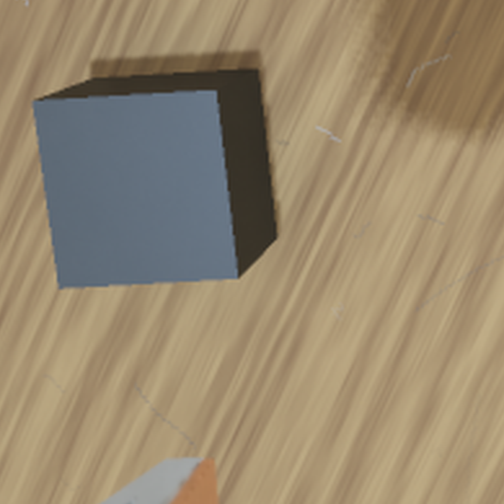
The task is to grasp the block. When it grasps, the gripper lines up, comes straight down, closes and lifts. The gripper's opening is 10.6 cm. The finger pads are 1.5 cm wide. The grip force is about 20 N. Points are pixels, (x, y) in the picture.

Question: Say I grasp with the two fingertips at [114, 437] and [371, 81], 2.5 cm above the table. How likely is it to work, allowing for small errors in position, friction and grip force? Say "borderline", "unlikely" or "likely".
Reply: unlikely
